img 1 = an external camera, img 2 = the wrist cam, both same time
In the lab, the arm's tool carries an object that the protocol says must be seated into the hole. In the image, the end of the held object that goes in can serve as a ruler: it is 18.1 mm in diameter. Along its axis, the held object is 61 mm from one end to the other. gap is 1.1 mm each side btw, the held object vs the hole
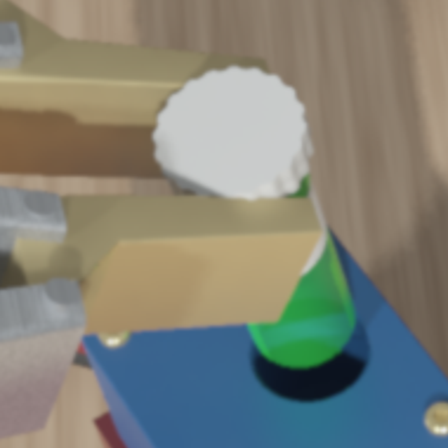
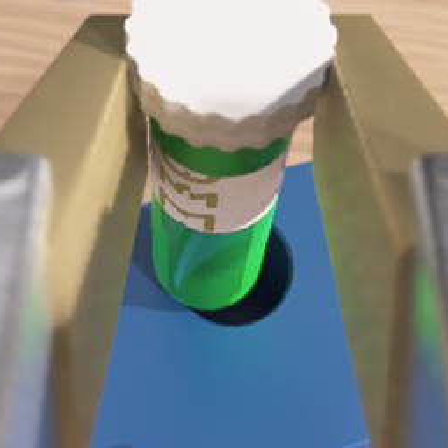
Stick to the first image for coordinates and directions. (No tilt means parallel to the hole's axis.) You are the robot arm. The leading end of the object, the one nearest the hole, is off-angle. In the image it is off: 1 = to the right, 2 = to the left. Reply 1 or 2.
1
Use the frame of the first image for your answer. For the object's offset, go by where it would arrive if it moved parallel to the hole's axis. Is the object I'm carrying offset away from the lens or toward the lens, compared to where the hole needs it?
It's offset away from the lens.
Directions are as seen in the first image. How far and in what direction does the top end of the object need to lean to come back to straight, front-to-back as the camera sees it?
4.9° away from the camera
